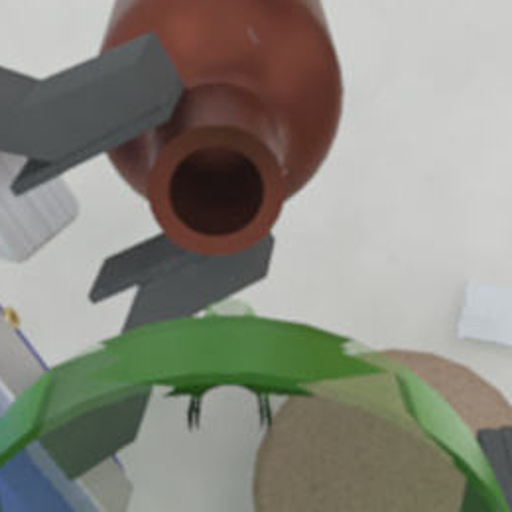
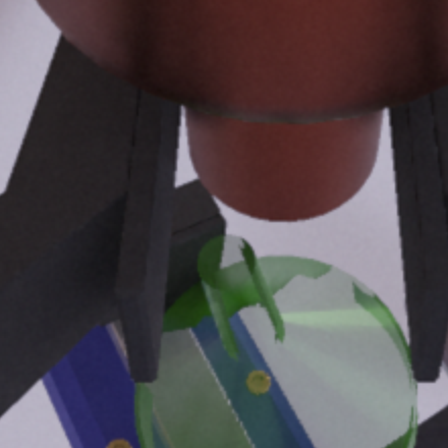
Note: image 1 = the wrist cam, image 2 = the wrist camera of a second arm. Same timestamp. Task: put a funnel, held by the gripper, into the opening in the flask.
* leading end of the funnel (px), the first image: (230, 324)
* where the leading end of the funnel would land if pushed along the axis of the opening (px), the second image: (218, 149)
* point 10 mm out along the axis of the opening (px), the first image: (216, 221)
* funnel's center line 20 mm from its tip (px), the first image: (229, 394)
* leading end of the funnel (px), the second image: (226, 261)
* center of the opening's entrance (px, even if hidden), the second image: (283, 136)
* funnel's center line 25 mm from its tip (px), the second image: (252, 330)
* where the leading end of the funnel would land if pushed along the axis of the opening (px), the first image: (228, 234)
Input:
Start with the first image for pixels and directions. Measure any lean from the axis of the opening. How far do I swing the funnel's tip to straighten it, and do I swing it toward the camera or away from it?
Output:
7°, toward the camera
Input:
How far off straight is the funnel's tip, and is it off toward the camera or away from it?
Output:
7°, away from the camera
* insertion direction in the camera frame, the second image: [0.01, -0.61, -0.79]
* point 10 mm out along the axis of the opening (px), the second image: (282, 183)
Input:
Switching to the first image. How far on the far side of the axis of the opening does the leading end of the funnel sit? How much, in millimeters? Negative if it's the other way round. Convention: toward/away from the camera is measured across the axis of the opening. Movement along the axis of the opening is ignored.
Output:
6.7
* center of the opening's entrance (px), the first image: (216, 192)
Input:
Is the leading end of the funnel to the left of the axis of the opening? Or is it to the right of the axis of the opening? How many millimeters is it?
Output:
1.8 mm right
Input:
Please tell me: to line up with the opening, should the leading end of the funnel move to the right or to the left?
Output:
left
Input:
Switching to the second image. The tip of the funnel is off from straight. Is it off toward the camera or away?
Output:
toward
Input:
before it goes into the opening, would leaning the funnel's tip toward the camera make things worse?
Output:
yes
